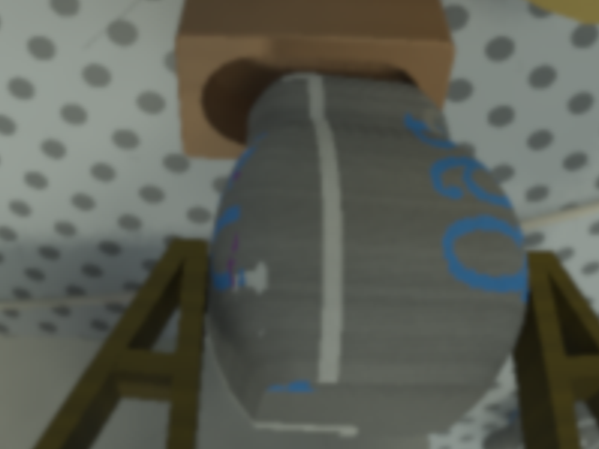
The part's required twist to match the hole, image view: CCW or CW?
CCW
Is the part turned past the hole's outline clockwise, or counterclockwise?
clockwise
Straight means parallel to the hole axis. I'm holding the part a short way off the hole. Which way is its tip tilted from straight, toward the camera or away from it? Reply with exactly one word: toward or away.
toward
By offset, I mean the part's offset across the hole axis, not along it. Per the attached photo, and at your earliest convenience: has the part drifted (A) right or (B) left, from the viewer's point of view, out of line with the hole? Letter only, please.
A
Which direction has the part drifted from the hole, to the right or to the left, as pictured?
It has drifted to the right.
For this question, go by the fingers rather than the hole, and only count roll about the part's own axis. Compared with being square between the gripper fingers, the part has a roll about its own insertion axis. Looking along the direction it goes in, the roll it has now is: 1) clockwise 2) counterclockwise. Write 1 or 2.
1
